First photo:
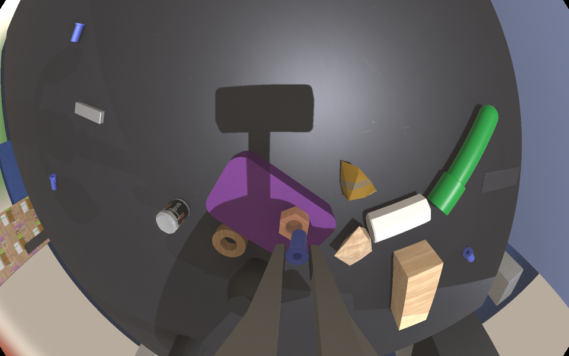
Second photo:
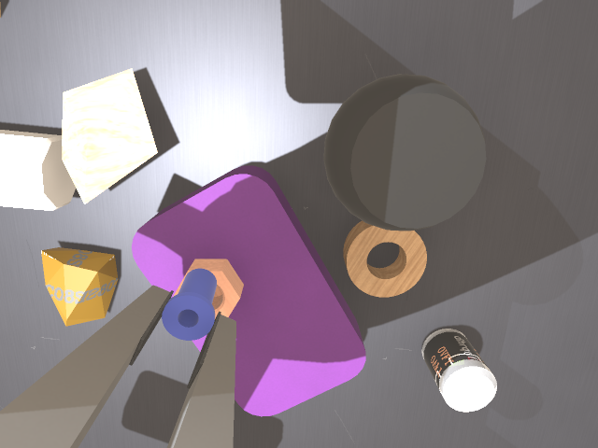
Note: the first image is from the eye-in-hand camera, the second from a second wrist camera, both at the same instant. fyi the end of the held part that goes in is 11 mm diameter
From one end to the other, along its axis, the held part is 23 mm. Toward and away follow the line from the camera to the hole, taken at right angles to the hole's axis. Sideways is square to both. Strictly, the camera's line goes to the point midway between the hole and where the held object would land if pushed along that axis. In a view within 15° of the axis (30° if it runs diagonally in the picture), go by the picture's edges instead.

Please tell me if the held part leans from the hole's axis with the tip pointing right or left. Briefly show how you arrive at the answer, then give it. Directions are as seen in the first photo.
Tip at x=299, y=235
20 mm back along its center line: x=297, y=253
If it were straight, that would be at x=299, y=254
The difference has a component of 2.1 px left
At about 1.59 px/mm, that's 2.1 / 1.59 = 1.3 mm
Its back end leans asin(1.3 / 20) = 4° that way, so its tip points right
Answer: Right

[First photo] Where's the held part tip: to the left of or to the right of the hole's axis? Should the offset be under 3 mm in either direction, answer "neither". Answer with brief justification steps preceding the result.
Tip at x=299, y=235, hole at x=293, y=227
Gap along the axis ≈ 1.9 mm
Pushed straight in, it lands at x=299, y=234
Its miss has a component of 5.2 px right
Scale that way ≈ 1.41 px/mm
Offset = 5.2 / 1.41 = 3.7 mm
Answer: Right

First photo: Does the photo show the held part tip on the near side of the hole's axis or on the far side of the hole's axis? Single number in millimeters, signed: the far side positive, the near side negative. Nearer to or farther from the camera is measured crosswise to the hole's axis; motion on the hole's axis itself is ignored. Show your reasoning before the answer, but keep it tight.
The first photo: tip at x=299, y=235, hole at x=293, y=227
The second photo: tip at x=200, y=283, hole at x=206, y=297
Let g be the gap along the axis, d the offset away from the first photo's camera, and s the offset to the right in the first photo
s ≈ 3.7 mm
In the first photo it looks 5.6 mm out along the axis: 0.56 g + 0.83 d - 0.02 s = 5.6
In the second photo it looks -3.8 mm out along the axis: 0.49 g - 0.87 d + 0.02 s = -3.8
Solving: g = 1.9 mm, d = 5.5 mm
Answer: 5.5
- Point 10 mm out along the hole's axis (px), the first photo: x=293, y=236
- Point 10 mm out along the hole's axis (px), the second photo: x=200, y=312
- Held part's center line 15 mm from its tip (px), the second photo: x=192, y=305
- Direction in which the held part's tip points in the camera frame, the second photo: [-0.08, -0.31, 0.95]
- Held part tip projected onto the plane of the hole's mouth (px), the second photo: x=201, y=280
